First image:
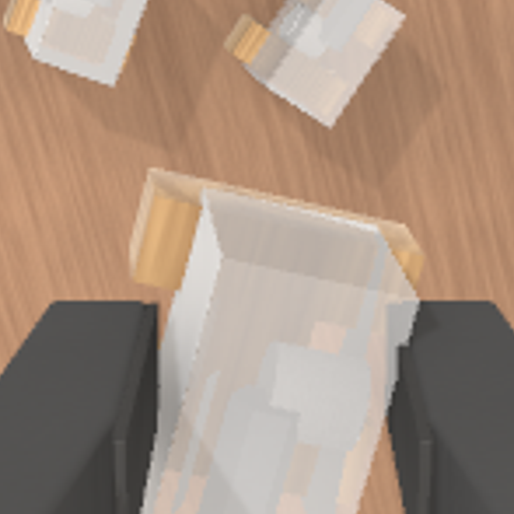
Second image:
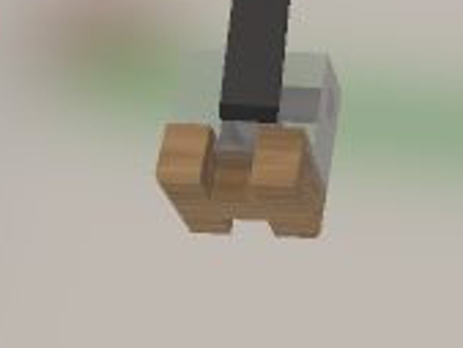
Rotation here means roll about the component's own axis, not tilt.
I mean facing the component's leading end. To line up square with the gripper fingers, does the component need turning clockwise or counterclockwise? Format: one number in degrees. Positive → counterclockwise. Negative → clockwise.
-15
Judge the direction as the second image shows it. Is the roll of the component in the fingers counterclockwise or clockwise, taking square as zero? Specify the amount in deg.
Counterclockwise, 15 degrees
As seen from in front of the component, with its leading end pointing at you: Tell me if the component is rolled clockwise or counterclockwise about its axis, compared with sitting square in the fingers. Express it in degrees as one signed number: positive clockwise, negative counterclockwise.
-15
